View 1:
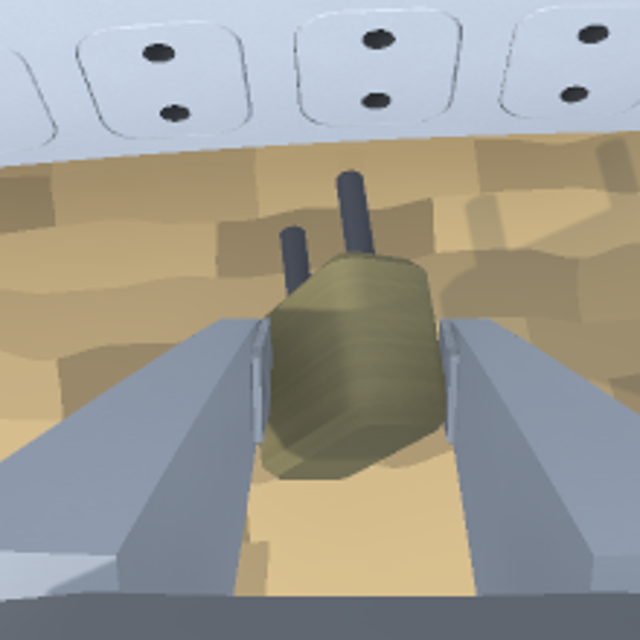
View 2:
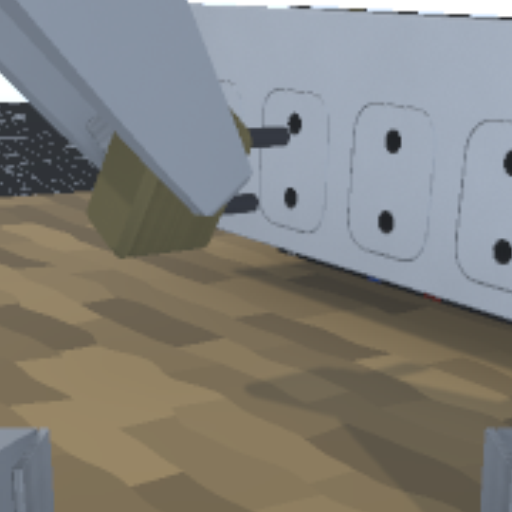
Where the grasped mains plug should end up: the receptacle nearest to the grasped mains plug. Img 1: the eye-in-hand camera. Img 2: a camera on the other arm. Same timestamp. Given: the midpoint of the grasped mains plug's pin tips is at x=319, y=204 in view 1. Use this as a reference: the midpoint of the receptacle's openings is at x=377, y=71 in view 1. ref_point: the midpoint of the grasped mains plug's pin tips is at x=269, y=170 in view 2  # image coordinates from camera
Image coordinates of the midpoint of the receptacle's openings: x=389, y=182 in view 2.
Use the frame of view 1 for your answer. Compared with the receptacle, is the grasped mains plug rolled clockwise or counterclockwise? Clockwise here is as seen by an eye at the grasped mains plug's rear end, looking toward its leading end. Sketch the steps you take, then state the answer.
Across its leading end, its midline runs from x=308, y=202 to x=330, y=206
Matched to the receptacle, that would run from x=306, y=205 to x=332, y=202
So it's rolled about 31° clockwise
So: clockwise

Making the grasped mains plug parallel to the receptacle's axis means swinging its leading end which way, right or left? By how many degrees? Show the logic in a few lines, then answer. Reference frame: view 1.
Leading end at x=319, y=204
30 mm back along its center line: x=343, y=378
If it were straight, that would be at x=328, y=379
The difference has a component of 14.4 px right
At about 6.61 px/mm, that's 14.4 / 6.61 = 2.2 mm
Its rear end leans asin(2.2 / 30) = 4° that way, so its leading end points left
So: right, 4°

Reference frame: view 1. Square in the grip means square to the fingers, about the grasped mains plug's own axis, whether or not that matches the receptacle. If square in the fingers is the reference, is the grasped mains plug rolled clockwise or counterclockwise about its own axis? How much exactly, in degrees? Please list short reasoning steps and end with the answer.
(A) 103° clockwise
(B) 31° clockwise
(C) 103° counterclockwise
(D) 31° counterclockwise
Across its leading end, its midline runs from x=308, y=202 to x=330, y=206
Square in the fingers, that would run from x=306, y=205 to x=332, y=202
So it's rolled about 31° clockwise
So: B

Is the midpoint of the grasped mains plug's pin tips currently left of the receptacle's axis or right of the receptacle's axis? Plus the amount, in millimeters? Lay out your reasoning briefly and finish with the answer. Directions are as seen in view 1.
Leading end at x=319, y=204, receptacle at x=377, y=71
Gap along the axis ≈ 27.6 mm
Pushed straight in, it lands at x=312, y=66
Its miss has a component of 64.8 px left
Scale that way ≈ 5.7 px/mm
Offset = 64.8 / 5.7 = 11.4 mm
So: left, 11.4 mm

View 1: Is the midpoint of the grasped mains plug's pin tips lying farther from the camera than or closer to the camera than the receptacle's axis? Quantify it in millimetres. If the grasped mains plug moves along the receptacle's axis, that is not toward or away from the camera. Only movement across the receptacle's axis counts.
closer, 3.0 mm

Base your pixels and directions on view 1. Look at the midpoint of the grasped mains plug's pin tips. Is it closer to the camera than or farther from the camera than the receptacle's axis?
closer
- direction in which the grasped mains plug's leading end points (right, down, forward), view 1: [-0.13, -0.93, 0.35]
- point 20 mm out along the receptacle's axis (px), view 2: x=325, y=187
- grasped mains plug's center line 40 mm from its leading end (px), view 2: x=126, y=180
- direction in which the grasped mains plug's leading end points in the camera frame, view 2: [0.75, -0.21, 0.63]
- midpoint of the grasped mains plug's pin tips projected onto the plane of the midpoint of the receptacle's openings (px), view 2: x=358, y=164

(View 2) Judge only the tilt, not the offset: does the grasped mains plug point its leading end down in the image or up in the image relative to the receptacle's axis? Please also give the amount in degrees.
up, 1°
